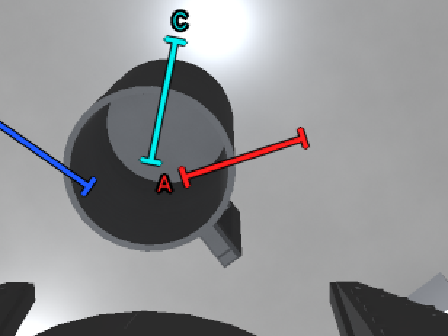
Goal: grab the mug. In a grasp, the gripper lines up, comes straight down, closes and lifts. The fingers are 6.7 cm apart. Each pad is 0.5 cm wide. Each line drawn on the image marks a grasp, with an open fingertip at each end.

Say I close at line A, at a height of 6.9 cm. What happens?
It's held firmly, and lifts cleanly.
